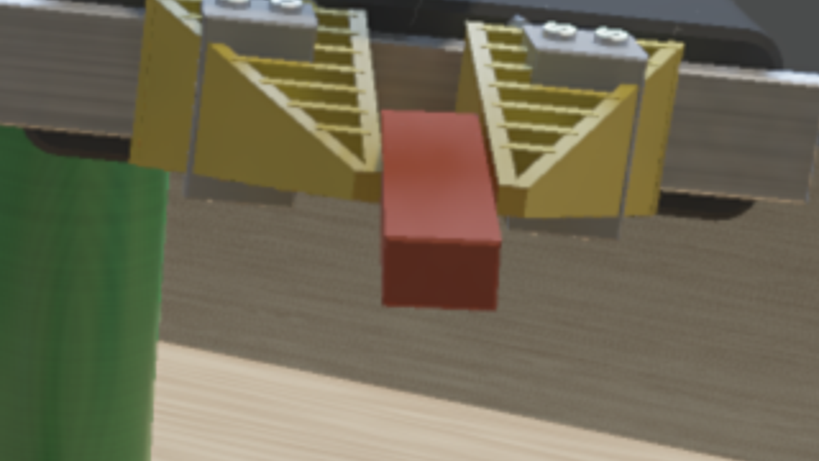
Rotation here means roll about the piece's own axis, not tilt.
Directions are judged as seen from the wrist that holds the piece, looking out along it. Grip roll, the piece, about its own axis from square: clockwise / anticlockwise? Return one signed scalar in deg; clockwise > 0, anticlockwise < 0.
4

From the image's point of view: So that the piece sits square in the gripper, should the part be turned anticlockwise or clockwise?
Clockwise

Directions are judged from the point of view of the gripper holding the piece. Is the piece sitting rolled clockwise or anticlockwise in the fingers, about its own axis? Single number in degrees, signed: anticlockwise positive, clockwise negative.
-4
